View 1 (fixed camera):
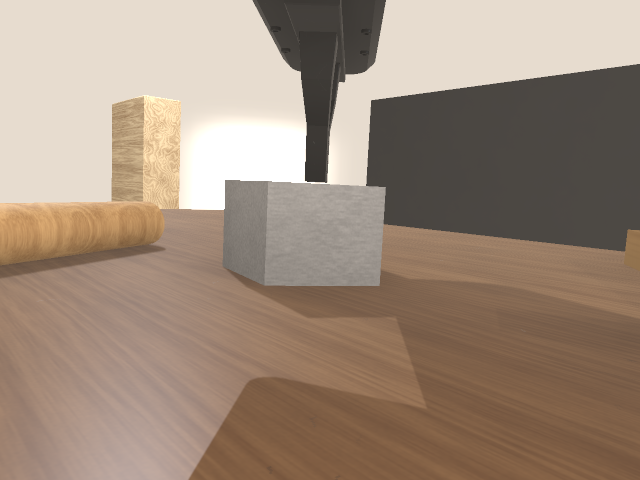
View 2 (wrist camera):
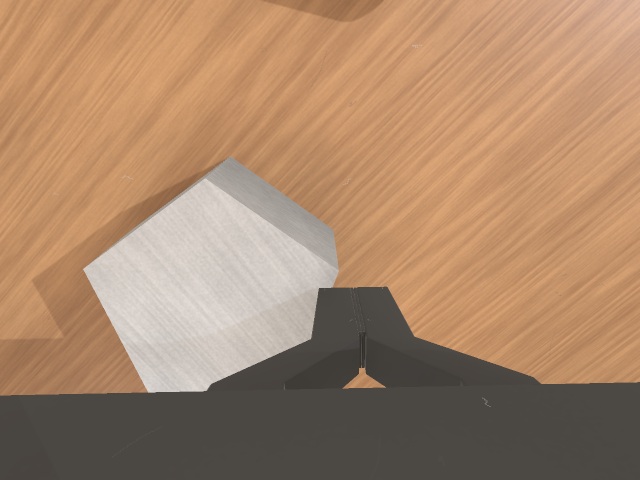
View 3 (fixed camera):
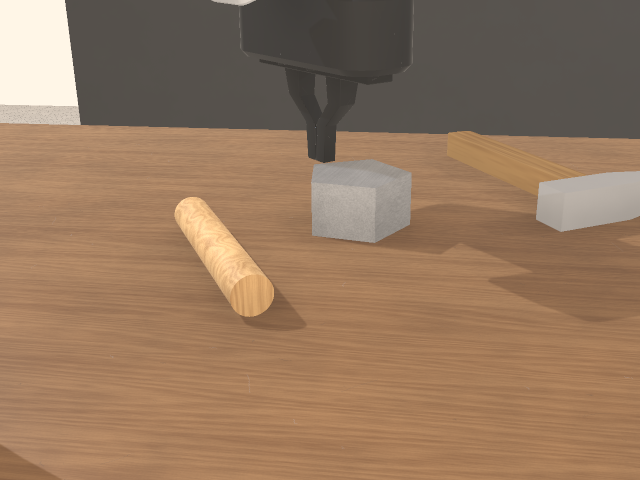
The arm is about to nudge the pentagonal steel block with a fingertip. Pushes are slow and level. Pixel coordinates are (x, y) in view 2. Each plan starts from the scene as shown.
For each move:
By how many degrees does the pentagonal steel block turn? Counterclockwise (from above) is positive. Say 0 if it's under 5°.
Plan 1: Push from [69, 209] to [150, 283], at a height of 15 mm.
22
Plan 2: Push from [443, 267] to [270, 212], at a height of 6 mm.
41
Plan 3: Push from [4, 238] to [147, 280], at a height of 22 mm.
0
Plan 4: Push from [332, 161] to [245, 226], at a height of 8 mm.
27
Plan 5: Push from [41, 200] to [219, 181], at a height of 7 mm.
-23
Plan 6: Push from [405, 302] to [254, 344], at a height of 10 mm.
-37
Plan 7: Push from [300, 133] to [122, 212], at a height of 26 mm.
37
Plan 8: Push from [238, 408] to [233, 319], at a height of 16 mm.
0
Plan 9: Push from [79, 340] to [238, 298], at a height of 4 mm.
44
